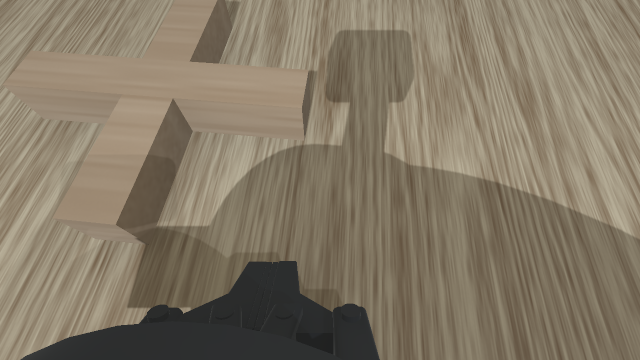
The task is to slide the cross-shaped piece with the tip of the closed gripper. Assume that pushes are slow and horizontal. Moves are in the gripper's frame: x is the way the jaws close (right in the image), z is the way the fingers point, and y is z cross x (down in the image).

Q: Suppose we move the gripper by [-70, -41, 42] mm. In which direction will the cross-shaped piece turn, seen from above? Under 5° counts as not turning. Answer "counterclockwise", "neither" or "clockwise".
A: clockwise

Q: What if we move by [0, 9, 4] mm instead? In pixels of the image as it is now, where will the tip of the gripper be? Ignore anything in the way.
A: [276, 288]

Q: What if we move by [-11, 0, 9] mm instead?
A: [244, 258]

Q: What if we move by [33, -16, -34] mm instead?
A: [412, 301]
